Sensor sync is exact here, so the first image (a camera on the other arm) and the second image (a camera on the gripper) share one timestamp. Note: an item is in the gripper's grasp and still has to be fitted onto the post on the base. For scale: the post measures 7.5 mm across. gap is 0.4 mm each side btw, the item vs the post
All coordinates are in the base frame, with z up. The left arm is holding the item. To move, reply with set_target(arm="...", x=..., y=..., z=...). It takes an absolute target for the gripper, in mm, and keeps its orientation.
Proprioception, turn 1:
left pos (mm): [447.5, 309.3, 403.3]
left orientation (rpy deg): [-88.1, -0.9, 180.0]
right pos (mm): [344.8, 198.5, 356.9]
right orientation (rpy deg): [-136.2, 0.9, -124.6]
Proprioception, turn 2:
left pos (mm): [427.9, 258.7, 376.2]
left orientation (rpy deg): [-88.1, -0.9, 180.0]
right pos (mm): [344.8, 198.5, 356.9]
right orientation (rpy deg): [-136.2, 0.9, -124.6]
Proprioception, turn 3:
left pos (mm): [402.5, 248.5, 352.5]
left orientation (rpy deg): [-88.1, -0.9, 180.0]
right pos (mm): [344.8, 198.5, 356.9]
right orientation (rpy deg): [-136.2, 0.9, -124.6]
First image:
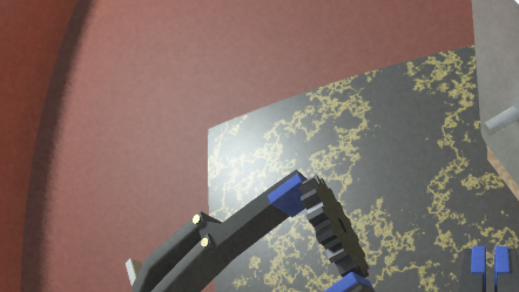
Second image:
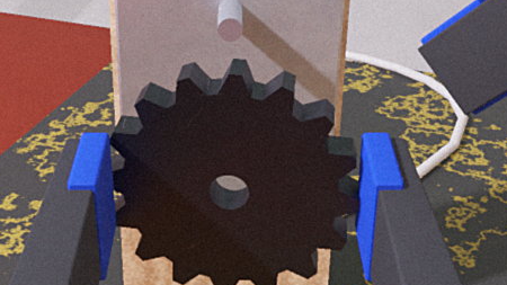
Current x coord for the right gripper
344.8
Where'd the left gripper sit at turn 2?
[427.9, 258.7, 376.2]
